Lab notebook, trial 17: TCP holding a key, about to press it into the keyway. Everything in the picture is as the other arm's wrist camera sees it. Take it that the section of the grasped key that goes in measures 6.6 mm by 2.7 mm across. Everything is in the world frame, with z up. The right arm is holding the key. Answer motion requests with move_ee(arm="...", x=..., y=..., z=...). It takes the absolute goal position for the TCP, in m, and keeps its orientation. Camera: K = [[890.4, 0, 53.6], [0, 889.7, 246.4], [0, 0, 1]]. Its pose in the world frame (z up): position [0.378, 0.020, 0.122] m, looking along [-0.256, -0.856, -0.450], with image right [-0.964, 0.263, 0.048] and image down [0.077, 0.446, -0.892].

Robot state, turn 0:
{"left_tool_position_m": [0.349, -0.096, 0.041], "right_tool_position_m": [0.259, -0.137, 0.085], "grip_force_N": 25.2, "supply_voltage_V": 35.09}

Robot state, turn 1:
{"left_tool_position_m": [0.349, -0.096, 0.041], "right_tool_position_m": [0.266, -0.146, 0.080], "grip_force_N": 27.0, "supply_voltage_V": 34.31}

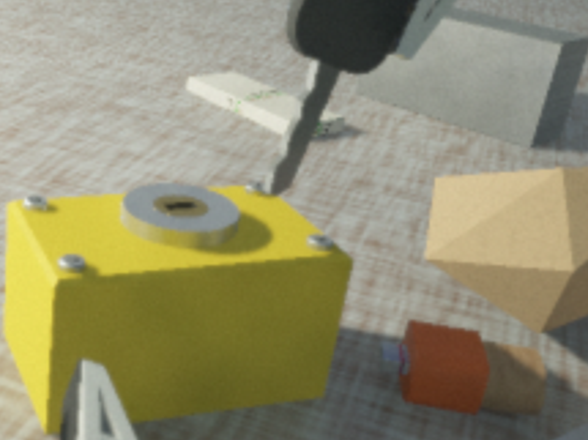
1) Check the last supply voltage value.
34.31 V
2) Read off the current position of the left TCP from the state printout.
[0.349, -0.096, 0.041]
